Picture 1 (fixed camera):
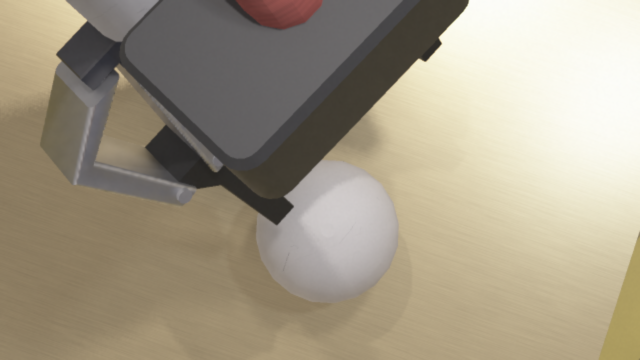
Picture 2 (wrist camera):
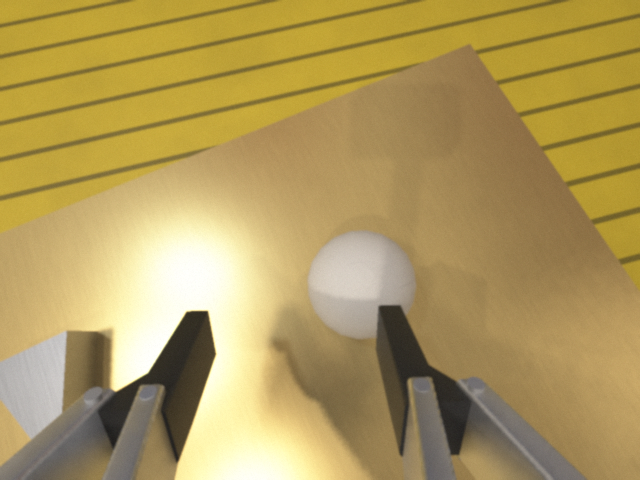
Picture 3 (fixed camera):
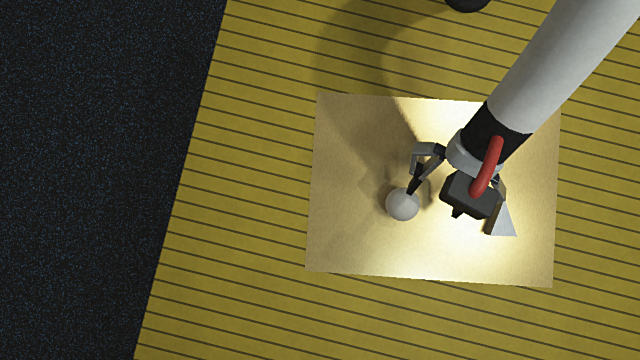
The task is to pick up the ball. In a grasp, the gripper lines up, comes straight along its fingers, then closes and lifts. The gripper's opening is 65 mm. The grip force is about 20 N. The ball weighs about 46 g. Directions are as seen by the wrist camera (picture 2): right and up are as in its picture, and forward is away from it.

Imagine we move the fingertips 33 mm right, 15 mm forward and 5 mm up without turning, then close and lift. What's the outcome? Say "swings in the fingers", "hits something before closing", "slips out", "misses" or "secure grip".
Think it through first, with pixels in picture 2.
Open fingertips: (298, 311) and (446, 307)
Their height above the table: 43 mm
Way in: clear.
The fingers overlap it by 4 mm from their tips.
They meet a corner or a slope.
That's too steep for friction to hold.
Answer: slips out
